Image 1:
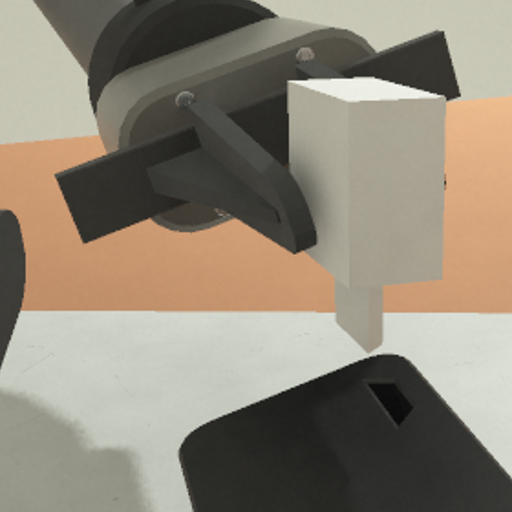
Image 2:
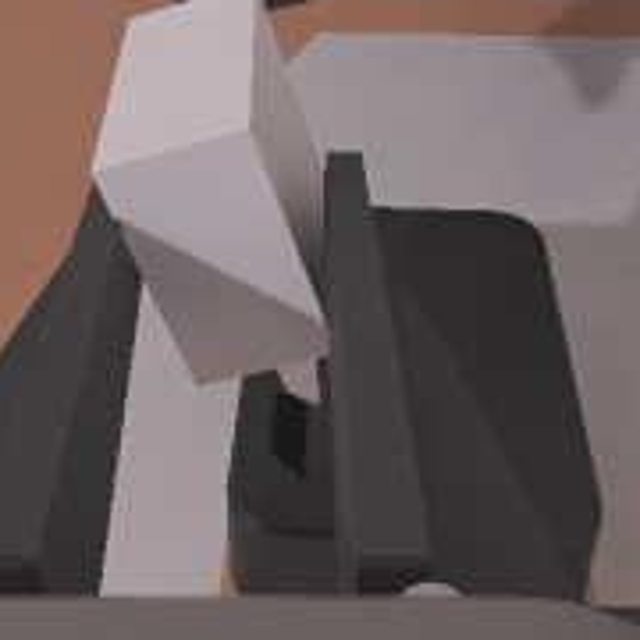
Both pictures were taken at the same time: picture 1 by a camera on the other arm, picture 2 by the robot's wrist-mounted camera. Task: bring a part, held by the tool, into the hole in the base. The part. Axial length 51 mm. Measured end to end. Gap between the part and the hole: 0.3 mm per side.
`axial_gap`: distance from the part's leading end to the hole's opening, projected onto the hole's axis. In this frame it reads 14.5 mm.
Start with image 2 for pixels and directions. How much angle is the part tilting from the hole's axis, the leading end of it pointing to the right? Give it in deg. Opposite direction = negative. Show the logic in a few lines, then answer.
Leading end at (302, 359)
50 mm back along its center line: (185, 76)
If it were straight, that would be at (306, 57)
The difference has a component of 120.9 px to the left
At about 7.96 px/mm, that's 120.9 / 7.96 = 15.2 mm
Its back end leans asin(15.2 / 50) = 18° that way, so its leading end points to the right
=> +18
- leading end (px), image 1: (361, 336)
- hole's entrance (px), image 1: (391, 396)
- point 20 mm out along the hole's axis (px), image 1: (365, 314)
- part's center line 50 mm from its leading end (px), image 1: (361, 95)
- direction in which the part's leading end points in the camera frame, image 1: [0.01, 0.97, 0.26]
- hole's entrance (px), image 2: (290, 419)
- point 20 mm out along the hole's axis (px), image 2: (291, 321)
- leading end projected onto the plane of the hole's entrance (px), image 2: (301, 430)
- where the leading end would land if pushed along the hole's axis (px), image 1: (380, 395)
